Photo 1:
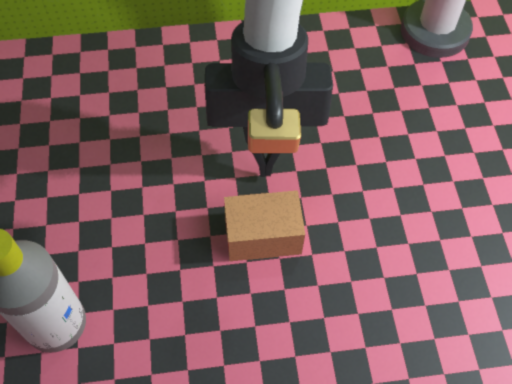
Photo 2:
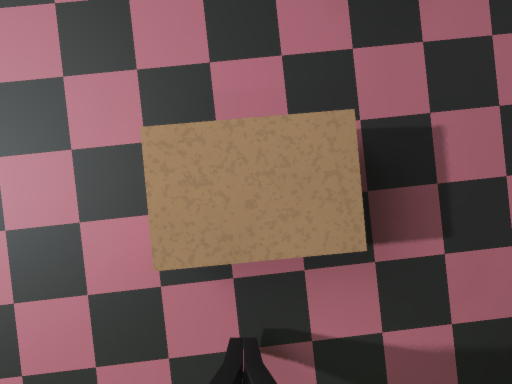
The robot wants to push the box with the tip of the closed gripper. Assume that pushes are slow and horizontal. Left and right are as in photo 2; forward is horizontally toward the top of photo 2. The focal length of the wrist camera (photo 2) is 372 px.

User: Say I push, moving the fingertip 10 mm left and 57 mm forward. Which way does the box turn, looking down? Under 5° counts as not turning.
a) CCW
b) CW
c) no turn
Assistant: b

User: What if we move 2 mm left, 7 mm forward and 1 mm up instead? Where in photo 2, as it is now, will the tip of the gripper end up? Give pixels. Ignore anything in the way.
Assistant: (238, 334)

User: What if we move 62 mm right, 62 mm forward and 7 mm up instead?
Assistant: (385, 212)
